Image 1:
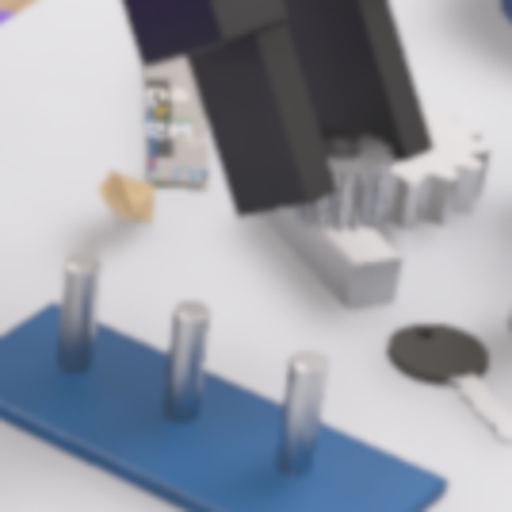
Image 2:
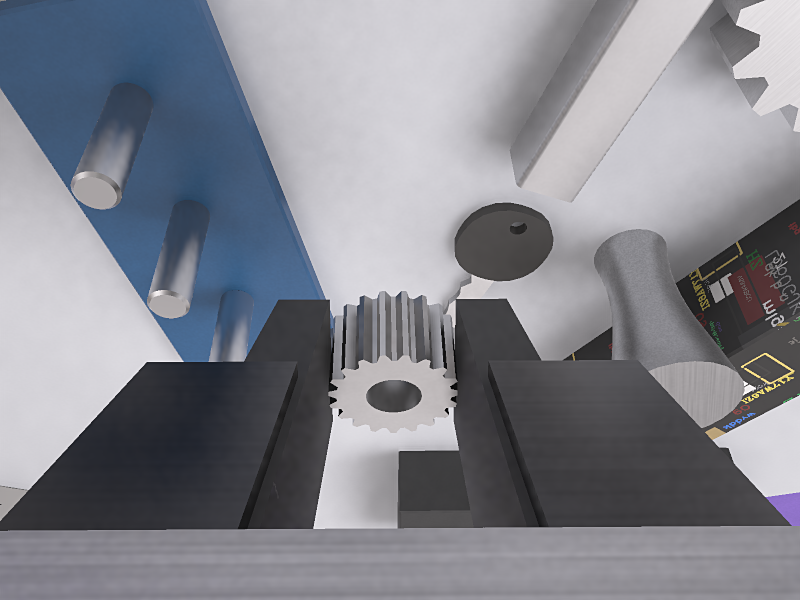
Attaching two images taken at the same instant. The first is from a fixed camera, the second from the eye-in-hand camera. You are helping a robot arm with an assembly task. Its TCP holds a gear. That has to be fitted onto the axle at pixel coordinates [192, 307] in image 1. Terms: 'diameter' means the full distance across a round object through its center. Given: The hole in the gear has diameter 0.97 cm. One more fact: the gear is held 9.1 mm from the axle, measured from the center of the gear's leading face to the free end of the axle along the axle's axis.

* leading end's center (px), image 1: (330, 207)
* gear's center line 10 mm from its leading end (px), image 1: (336, 167)
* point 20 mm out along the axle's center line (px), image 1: (202, 227)
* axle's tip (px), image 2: (167, 306)
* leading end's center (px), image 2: (392, 333)
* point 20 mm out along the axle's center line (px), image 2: (146, 390)
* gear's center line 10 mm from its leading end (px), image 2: (393, 376)
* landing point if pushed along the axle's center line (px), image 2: (392, 297)
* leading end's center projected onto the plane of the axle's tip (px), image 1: (325, 242)

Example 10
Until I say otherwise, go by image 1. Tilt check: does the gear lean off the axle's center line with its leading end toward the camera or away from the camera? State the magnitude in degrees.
toward, 0.4°

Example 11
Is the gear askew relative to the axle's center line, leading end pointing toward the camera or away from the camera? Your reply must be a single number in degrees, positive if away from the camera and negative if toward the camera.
-0.4

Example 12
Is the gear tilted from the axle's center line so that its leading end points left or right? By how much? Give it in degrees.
right, 0.2°

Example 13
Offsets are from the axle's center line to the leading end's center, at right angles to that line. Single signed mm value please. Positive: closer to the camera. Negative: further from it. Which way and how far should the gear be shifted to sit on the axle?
35.0

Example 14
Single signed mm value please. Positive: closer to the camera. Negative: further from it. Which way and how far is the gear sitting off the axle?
-35.0
